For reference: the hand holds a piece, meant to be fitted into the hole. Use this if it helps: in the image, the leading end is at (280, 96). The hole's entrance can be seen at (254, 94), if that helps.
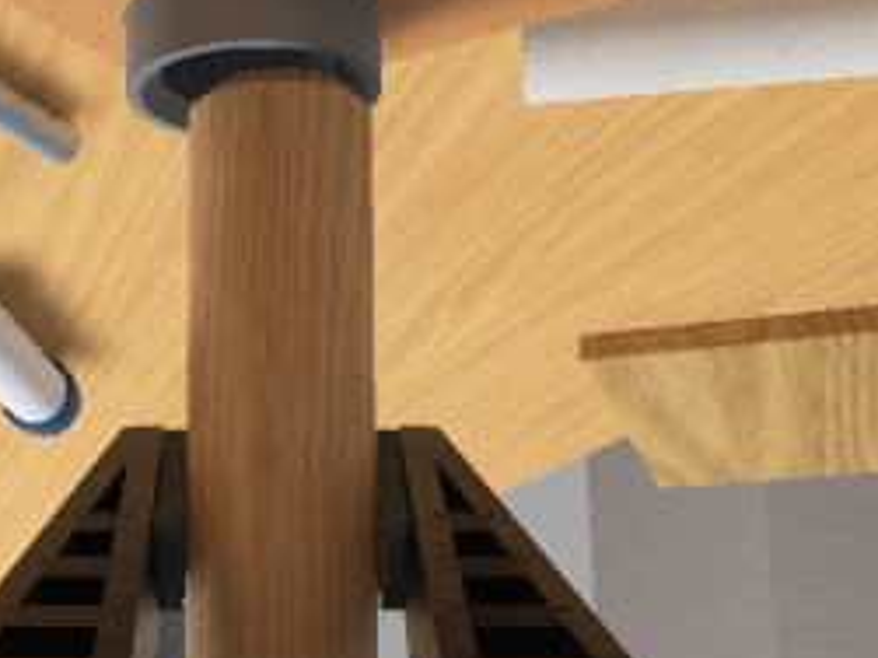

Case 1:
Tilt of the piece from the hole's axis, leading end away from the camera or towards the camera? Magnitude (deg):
0°
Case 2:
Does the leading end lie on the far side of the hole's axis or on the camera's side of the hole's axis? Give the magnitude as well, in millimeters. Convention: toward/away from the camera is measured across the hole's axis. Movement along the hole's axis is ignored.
0.0 mm
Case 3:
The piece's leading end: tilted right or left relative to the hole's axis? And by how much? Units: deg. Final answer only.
1° right
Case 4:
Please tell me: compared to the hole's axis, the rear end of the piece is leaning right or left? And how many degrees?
1° left
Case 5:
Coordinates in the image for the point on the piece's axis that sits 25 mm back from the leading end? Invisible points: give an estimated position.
(281, 354)
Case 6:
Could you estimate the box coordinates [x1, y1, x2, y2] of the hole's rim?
[161, 56, 346, 128]
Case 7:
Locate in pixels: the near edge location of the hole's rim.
(252, 56)
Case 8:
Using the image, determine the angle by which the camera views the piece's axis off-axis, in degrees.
68
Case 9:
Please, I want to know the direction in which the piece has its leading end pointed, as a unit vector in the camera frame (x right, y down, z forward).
[0.00, -0.99, 0.16]
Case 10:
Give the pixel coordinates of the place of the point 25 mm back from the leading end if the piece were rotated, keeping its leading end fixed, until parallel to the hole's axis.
(287, 354)
